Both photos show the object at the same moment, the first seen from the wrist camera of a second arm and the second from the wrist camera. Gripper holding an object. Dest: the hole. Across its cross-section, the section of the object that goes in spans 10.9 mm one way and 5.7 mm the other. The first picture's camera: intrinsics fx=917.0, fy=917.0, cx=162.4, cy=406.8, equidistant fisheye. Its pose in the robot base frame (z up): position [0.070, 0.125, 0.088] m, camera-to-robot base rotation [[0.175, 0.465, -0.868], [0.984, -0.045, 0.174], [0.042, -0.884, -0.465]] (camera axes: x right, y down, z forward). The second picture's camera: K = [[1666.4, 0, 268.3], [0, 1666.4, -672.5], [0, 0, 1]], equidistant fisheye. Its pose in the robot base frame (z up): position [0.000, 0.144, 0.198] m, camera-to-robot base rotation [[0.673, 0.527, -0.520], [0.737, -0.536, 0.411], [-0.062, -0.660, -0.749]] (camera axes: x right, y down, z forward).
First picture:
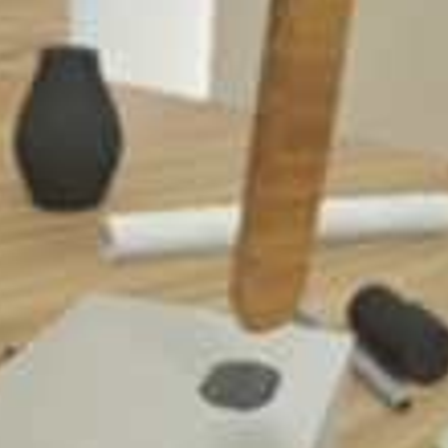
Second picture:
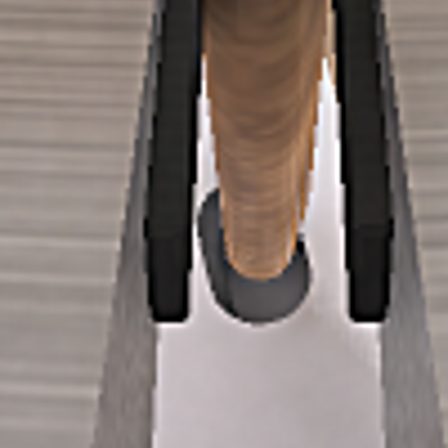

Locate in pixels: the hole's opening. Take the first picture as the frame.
x=241, y=383
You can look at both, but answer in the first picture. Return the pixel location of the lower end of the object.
x=261, y=325
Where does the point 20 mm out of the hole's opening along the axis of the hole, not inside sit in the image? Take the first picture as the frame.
x=254, y=229
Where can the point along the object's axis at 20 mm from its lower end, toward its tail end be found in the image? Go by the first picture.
x=288, y=164
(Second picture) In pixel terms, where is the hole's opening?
x=253, y=250
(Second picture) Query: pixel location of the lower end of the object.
x=268, y=230
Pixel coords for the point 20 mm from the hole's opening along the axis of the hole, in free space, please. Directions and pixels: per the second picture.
x=236, y=211
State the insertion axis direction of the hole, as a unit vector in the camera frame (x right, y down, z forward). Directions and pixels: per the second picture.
[0.06, 0.66, 0.75]
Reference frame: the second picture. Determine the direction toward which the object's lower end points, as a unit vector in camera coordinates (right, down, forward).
[0.00, 0.68, 0.73]
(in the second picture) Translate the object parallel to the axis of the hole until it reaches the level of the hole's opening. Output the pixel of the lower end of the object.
x=273, y=245
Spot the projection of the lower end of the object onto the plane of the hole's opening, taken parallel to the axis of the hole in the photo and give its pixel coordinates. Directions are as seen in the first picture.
x=256, y=386
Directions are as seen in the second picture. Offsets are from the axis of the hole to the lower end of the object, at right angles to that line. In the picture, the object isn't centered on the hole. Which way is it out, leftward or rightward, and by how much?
Rightward, 1.9 mm
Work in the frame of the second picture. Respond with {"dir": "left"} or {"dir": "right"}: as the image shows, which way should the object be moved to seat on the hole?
{"dir": "left"}
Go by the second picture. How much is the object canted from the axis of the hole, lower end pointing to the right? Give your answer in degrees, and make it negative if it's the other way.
-4
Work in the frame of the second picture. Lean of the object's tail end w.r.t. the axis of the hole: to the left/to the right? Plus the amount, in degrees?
4° right
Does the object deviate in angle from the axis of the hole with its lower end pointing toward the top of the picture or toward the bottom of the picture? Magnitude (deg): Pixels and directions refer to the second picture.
1° down
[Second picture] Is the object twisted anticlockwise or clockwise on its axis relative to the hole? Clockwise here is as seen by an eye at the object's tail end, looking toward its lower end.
clockwise
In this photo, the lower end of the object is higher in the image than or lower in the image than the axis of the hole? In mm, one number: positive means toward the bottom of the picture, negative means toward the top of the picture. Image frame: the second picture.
-0.4
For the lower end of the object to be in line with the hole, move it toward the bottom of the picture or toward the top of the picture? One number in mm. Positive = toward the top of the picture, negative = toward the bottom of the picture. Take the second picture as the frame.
-0.4
